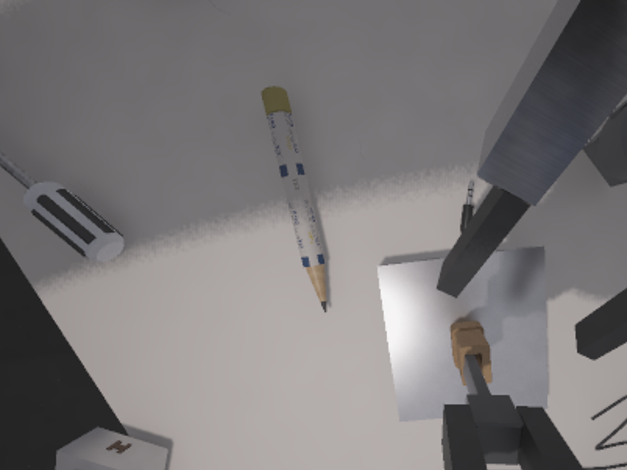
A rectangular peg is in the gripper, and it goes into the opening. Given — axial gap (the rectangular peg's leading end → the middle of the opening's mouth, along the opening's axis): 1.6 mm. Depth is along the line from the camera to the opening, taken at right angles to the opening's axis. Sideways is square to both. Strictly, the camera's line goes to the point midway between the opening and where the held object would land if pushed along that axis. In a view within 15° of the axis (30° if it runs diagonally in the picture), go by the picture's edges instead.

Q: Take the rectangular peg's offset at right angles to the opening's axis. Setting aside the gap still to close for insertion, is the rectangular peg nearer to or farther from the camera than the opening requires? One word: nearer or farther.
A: nearer

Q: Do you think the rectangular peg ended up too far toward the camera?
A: Yes
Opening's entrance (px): (476, 365)
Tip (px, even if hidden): (468, 364)
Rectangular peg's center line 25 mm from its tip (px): (476, 385)
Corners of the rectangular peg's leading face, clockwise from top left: (465, 354), (474, 355), (472, 374), (463, 373)
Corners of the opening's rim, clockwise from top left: (469, 355), (481, 354), (483, 376), (470, 377)
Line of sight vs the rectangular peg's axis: 24°
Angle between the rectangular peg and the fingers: 0°
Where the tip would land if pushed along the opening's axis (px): (468, 363)
